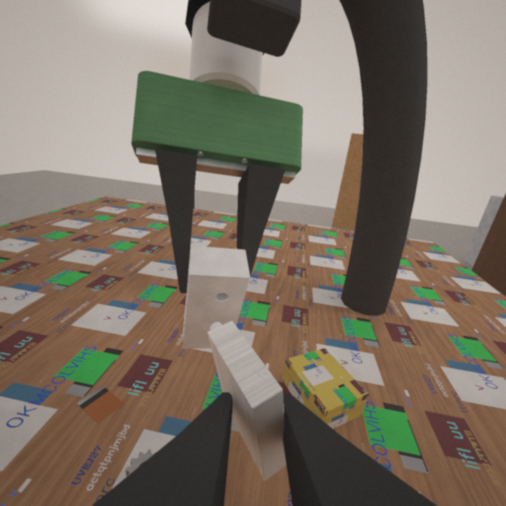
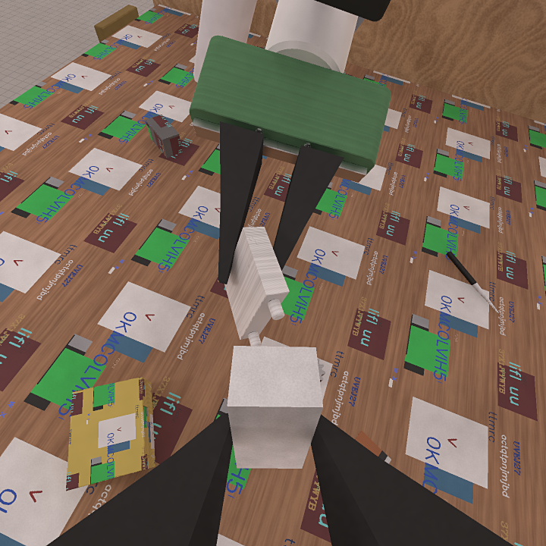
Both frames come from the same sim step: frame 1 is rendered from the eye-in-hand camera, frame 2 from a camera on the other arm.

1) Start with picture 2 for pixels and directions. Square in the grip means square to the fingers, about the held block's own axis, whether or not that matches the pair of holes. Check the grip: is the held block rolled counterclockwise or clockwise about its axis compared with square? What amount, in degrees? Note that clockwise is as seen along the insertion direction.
8 degrees counterclockwise
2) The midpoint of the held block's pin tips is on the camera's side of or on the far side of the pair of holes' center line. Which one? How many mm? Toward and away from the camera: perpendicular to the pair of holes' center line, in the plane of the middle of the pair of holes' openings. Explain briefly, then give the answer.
Picture 2: leading end at (266, 333), pair of holes at (265, 390)
Picture 1: leading end at (221, 353), pair of holes at (217, 318)
Let g be the gap along the axis, d the offset away from picture 2's camera, and s the offset to the right in picture 2
s ≈ 0.1 mm
In picture 2 it looks 32.9 mm out along the axis: 0.9 g - 0.44 d = 32.9
In picture 1 it looks 21.6 mm out along the axis: 0.81 g + 0.58 d - 0.1 s = 21.6
Solving: g = 32.5 mm, d = -8.2 mm
So: 8.2 mm to the camera's side
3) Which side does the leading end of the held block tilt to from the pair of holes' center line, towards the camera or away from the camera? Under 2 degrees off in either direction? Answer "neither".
Away
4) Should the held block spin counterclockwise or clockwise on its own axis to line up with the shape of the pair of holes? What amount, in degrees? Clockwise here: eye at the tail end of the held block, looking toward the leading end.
14 degrees clockwise
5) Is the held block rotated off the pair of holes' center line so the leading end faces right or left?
Right
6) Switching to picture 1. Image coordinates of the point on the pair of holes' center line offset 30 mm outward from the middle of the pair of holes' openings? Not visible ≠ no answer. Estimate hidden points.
(219, 356)
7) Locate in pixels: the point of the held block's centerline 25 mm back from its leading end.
(239, 383)
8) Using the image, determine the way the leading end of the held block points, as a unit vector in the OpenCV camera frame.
[-0.49, -0.40, 0.77]
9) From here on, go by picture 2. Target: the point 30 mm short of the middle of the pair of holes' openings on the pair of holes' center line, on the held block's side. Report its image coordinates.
(266, 344)
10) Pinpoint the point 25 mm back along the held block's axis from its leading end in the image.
(255, 299)
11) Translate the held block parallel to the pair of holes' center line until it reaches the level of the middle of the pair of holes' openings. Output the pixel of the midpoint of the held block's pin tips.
(265, 383)
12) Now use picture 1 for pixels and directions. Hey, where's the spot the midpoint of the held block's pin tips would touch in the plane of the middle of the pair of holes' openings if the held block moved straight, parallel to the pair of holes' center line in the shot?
(218, 311)
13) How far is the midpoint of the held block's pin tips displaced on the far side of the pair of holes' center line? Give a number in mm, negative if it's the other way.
-8.0
